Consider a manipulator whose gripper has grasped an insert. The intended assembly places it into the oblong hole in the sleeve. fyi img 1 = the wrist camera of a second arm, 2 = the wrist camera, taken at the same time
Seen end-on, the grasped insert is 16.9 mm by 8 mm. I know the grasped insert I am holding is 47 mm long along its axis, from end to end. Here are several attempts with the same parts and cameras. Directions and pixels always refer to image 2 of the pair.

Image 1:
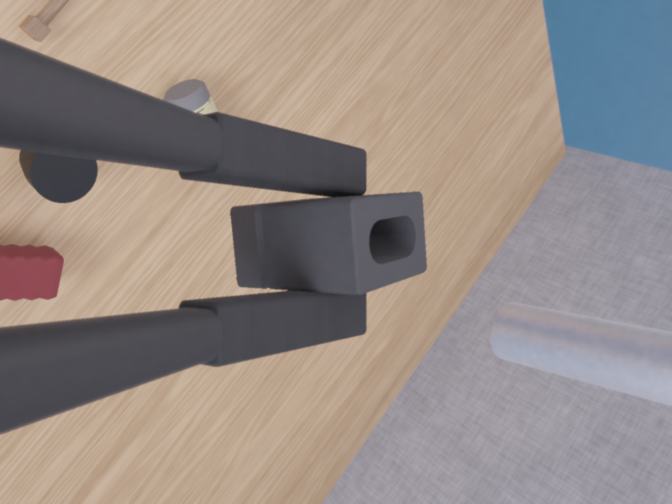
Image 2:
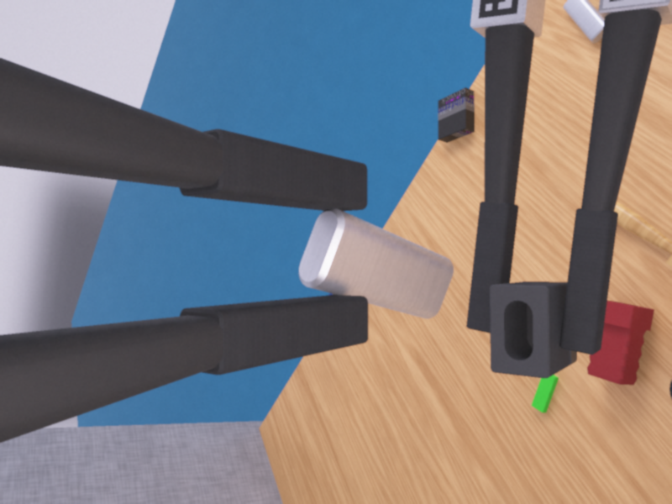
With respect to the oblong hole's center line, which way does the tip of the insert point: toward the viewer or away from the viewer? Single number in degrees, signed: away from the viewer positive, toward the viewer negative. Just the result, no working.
-0.8
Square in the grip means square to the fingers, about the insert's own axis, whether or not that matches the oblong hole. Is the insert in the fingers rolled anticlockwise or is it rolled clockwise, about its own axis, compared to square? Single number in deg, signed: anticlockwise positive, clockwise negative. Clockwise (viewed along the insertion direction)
-17.0
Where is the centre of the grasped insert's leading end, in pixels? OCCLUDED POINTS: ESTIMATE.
[435, 288]
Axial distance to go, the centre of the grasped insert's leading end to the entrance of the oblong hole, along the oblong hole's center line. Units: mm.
27.8 mm

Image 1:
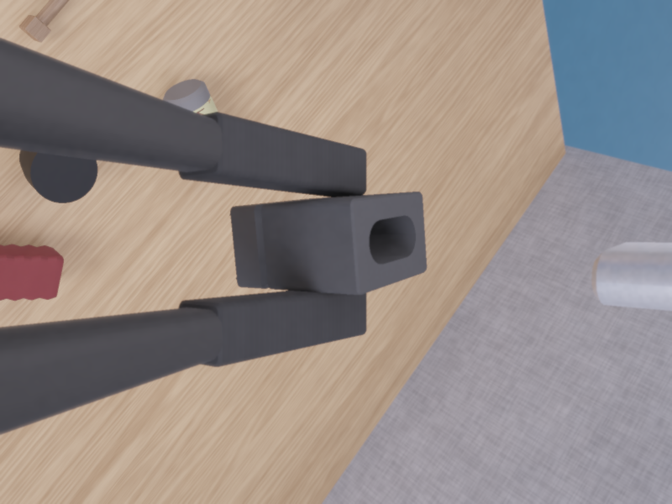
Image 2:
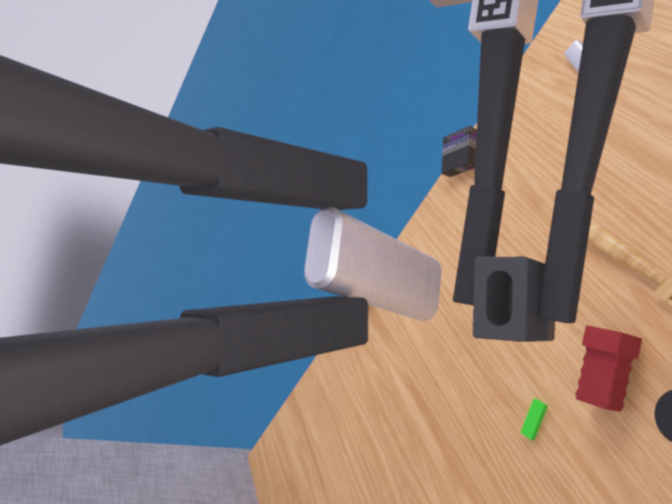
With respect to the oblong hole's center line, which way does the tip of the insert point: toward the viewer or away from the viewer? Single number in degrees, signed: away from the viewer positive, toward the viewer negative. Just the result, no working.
-0.9
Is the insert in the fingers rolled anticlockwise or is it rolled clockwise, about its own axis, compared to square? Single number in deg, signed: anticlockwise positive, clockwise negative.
0.0
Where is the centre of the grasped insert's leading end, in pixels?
[427, 289]
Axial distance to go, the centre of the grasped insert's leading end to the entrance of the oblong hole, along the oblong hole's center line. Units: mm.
37.7 mm

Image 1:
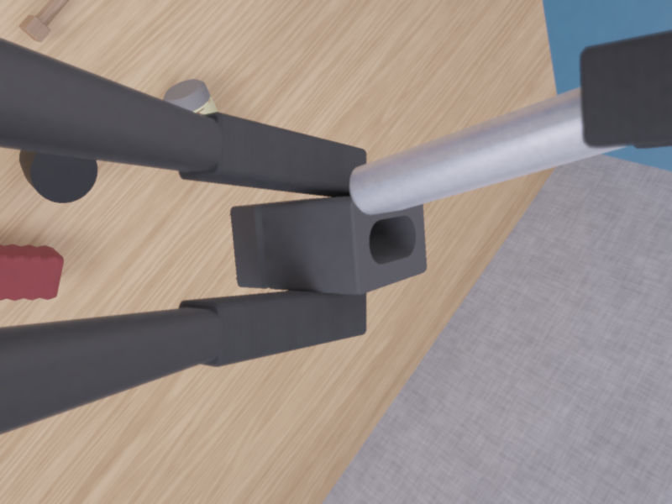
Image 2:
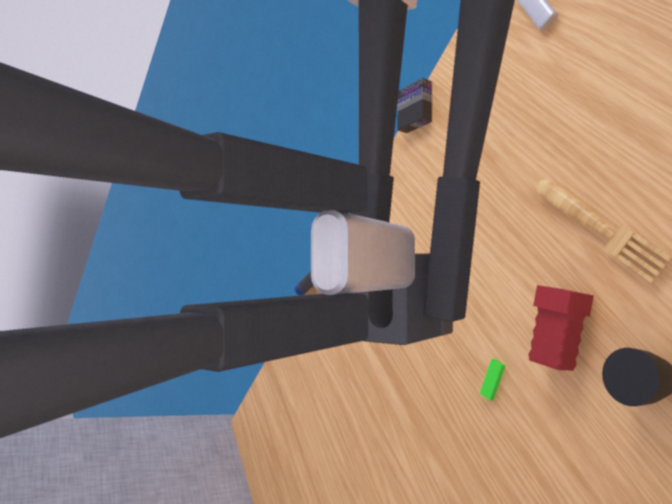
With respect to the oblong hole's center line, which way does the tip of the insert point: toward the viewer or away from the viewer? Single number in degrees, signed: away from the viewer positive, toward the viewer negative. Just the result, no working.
11.5
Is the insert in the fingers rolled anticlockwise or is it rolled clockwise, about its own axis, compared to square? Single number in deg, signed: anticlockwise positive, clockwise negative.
-0.1
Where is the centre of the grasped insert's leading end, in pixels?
[401, 256]
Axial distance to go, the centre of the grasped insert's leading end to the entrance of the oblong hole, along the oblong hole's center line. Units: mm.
4.4 mm

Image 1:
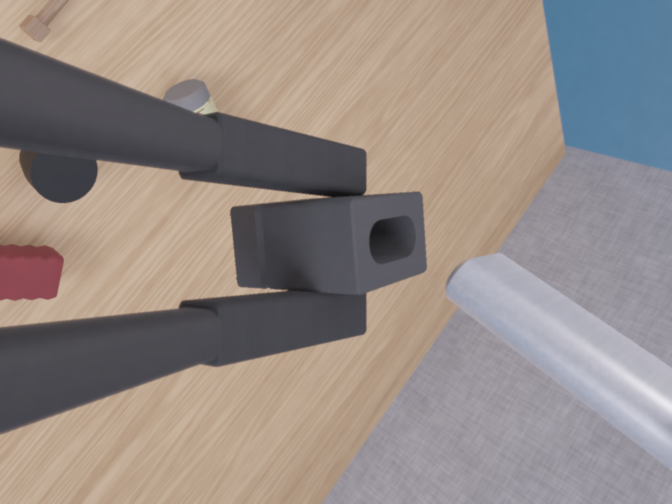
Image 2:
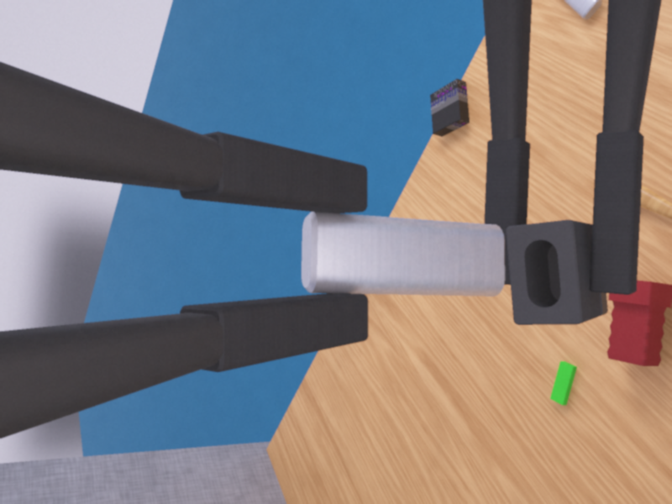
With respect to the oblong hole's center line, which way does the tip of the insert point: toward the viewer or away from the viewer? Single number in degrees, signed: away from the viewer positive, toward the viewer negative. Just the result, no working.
-32.5
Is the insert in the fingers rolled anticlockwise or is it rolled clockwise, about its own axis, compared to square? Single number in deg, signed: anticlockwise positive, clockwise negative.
3.1
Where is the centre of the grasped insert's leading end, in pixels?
[496, 260]
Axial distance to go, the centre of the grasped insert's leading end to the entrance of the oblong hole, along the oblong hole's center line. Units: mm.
16.9 mm

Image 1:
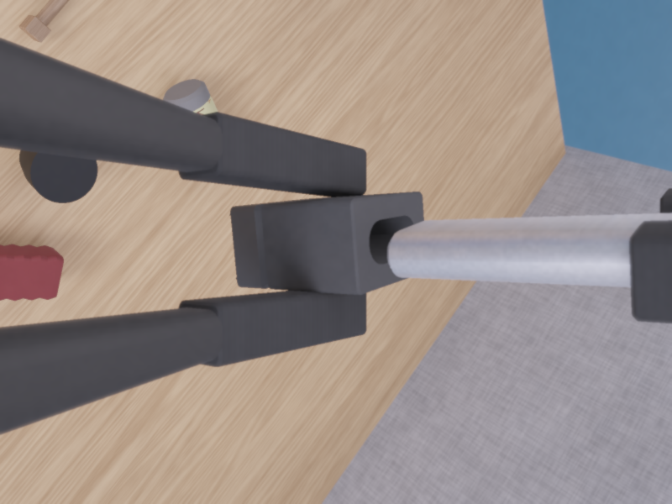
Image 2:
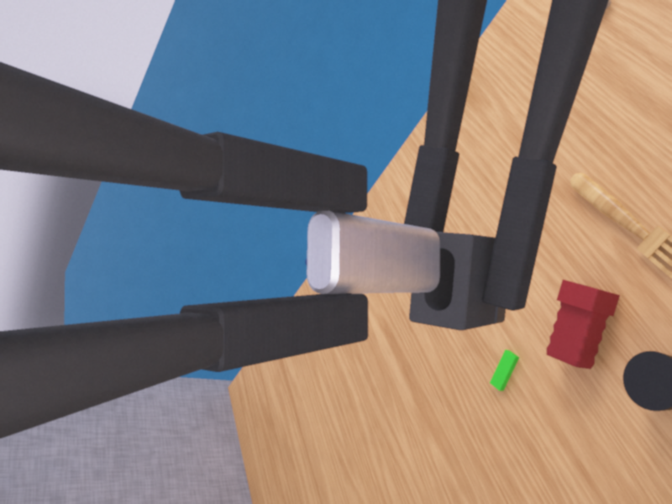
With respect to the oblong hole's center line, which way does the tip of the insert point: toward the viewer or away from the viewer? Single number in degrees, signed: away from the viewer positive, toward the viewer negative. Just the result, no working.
0.2
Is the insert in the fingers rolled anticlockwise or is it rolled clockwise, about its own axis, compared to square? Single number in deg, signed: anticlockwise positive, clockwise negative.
0.0
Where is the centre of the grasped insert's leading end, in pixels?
[427, 260]
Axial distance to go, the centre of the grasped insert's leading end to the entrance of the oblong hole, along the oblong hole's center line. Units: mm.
6.2 mm
